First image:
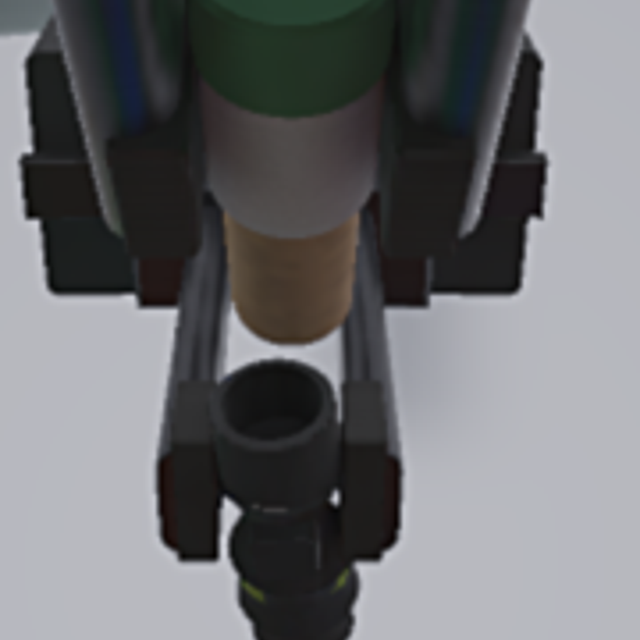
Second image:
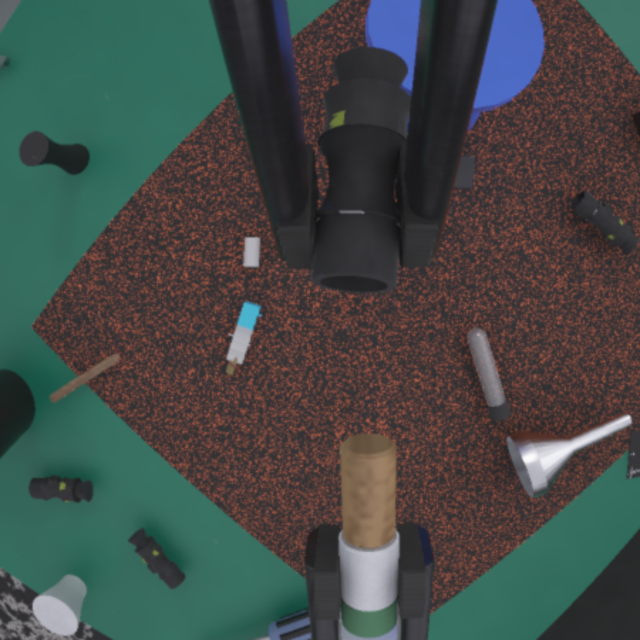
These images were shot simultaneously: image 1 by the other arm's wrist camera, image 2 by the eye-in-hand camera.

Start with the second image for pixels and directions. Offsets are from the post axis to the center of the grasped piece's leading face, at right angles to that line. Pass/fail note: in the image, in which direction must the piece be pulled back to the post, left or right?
Right
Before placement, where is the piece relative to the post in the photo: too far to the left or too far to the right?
It's too far to the left.
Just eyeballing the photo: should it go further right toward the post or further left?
It should go further right.
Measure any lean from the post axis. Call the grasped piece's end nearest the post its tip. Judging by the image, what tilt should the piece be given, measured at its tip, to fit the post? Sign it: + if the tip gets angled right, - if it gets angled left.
5°
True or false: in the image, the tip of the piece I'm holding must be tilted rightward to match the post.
True
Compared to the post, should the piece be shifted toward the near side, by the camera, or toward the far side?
Toward the far side, 2.7 mm.
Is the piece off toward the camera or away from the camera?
toward the camera
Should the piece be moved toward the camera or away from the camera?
away from the camera
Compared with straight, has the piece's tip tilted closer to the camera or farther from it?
Closer to the camera.
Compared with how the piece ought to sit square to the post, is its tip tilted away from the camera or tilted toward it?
Toward it
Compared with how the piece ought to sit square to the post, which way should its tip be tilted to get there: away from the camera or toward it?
Away from the camera
